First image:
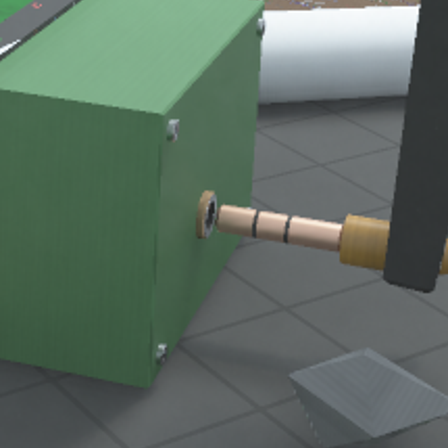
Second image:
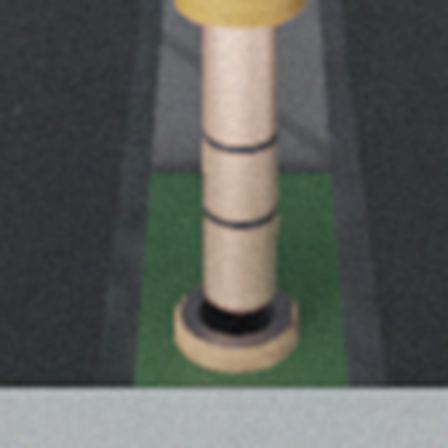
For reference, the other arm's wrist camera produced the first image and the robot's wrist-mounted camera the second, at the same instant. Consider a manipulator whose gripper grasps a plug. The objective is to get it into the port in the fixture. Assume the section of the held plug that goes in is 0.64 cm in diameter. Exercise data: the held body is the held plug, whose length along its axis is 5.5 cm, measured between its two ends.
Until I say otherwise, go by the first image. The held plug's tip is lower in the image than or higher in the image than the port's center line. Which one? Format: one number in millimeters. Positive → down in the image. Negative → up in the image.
0

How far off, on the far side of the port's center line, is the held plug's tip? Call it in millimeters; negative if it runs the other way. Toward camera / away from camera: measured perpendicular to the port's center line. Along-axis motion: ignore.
0

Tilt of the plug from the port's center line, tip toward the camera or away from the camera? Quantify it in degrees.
0°
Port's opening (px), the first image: [210, 215]
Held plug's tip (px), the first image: [217, 217]
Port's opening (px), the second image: [237, 312]
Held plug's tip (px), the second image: [240, 295]
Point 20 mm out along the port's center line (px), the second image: [236, 118]
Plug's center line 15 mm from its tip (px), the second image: [240, 150]
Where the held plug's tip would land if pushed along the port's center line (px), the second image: [240, 312]
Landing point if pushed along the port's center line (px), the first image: [210, 216]
